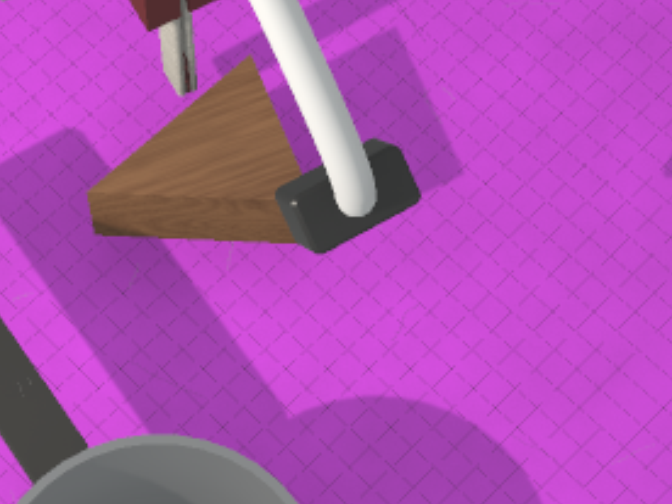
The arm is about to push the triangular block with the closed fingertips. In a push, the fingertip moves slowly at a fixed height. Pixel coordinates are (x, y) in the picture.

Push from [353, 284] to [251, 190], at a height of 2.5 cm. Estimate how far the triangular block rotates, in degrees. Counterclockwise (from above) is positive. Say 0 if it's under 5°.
21
